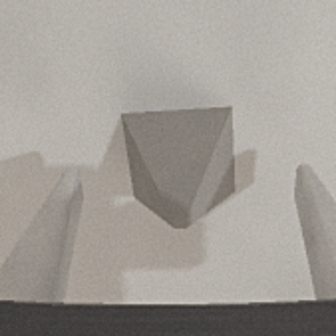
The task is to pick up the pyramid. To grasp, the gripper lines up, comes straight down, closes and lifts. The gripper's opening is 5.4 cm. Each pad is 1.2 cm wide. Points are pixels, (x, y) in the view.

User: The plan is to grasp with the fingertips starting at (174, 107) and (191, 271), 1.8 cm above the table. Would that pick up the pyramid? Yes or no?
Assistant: Yes
